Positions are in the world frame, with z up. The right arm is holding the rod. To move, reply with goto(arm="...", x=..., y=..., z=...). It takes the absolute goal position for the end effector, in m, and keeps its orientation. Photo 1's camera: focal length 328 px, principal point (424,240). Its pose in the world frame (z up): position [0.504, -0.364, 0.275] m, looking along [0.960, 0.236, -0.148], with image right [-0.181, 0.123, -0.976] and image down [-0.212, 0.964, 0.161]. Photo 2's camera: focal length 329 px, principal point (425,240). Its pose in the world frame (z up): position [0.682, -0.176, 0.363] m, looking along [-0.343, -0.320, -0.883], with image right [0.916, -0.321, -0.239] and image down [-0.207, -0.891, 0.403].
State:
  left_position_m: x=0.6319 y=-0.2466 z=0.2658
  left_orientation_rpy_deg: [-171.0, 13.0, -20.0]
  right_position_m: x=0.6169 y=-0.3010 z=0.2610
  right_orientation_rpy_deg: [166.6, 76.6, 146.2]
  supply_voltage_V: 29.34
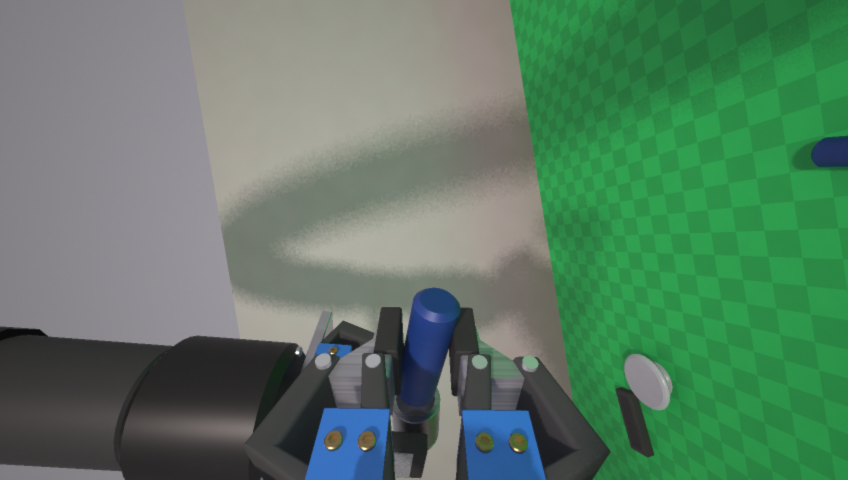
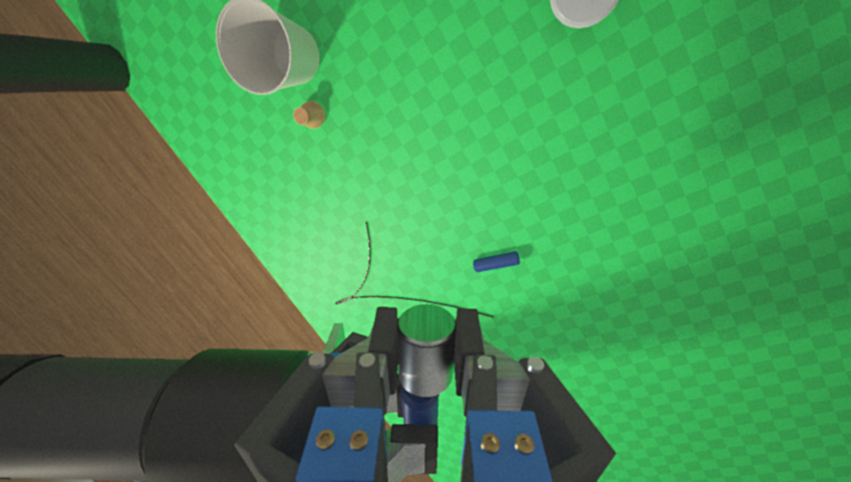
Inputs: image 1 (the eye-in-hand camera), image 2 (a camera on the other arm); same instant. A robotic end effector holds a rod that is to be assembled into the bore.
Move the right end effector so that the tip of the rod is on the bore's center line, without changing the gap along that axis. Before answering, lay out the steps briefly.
Now at x=0.6169 y=-0.3010 z=0.2610
Move by x=0.0021 y=-0.0008 z=-0.0004
x: 0.6169 + 0.0021 = 0.6190
y: -0.3010 - 0.0008 = -0.3018
z: 0.2610 - 0.0004 = 0.2606
Answer: goto(arm="right", x=0.6190, y=-0.3018, z=0.2606)
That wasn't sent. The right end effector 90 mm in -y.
goto(arm="right", x=0.6169, y=-0.3910, z=0.2610)
